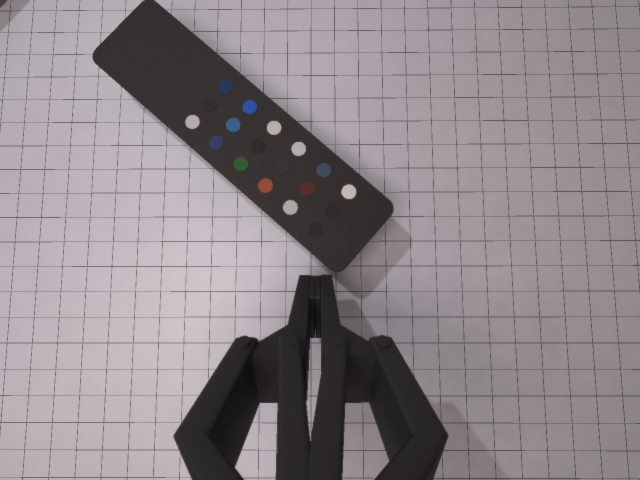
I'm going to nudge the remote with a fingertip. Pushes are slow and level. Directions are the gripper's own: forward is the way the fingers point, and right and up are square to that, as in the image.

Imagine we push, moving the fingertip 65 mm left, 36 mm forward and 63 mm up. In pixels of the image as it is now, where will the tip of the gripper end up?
(188, 152)

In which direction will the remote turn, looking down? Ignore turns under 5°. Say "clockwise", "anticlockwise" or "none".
none

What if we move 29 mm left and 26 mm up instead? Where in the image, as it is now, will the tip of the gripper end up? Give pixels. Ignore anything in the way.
(249, 248)

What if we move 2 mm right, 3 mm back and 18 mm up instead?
(319, 267)
